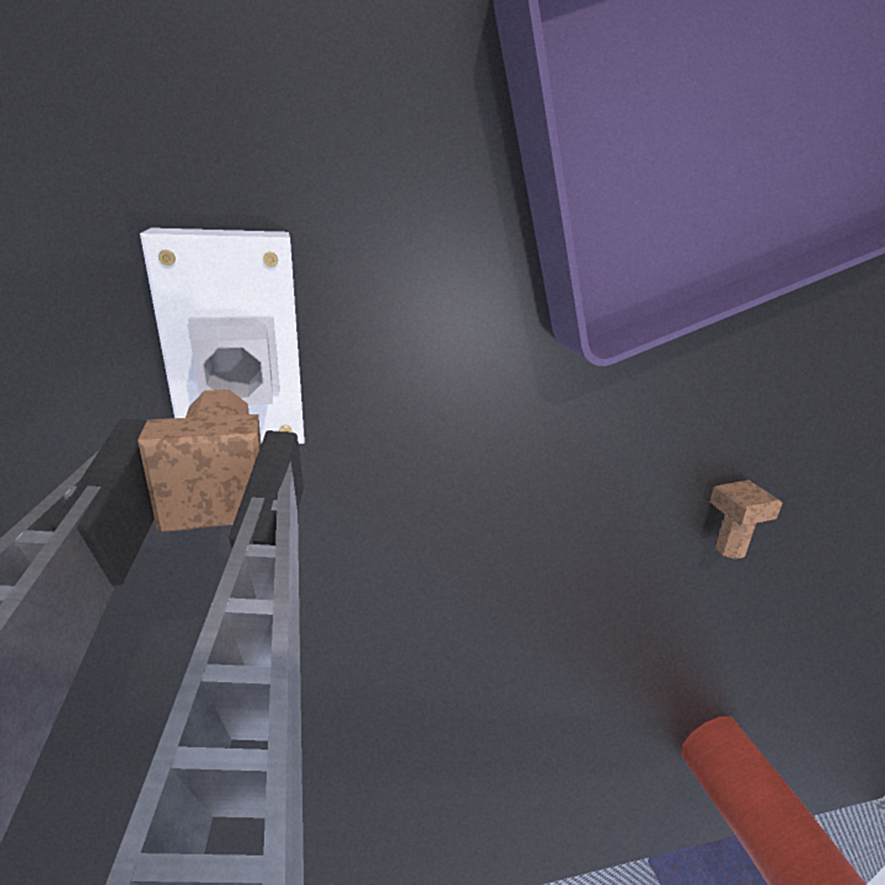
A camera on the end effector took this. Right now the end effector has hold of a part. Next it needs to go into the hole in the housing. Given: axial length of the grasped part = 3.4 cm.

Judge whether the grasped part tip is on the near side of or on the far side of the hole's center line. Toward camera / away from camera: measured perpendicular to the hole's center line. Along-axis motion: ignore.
Far side
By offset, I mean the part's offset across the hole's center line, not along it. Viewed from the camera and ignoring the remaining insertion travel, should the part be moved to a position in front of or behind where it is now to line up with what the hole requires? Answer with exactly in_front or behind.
in_front
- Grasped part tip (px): (220, 414)
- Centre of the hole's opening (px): (233, 374)
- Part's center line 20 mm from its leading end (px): (213, 451)
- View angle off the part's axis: 24°
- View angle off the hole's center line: 20°
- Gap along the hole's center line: 11 mm
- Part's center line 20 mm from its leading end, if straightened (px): (213, 451)
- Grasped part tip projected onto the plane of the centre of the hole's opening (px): (223, 399)
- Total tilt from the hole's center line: 0°
